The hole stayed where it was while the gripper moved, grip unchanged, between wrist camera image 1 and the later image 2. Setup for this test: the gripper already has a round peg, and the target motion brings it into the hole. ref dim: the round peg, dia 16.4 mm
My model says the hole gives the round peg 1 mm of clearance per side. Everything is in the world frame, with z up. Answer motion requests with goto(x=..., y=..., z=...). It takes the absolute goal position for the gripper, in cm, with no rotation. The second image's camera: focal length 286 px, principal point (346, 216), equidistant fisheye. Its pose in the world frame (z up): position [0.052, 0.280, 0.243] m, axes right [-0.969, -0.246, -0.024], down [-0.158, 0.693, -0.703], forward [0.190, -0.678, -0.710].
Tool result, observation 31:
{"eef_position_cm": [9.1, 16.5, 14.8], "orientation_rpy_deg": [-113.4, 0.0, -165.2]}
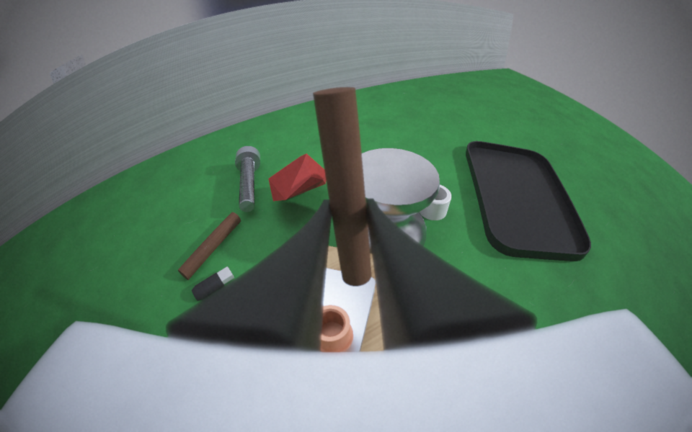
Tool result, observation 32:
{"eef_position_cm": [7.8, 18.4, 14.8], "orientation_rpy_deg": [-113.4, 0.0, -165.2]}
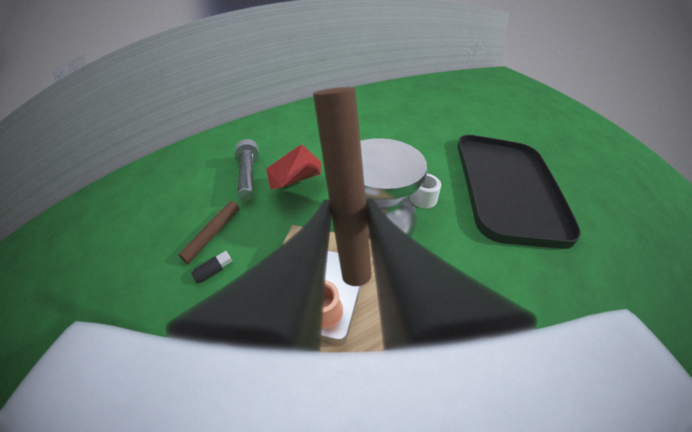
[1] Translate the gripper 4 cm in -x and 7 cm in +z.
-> goto(x=3.8, y=18.4, z=21.8)
